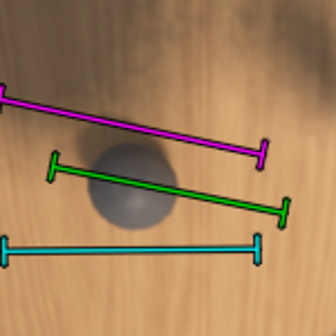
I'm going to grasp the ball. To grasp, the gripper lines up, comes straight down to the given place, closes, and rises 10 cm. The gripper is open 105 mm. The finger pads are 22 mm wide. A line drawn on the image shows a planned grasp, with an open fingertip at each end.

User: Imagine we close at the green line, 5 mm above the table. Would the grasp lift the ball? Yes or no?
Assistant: Yes
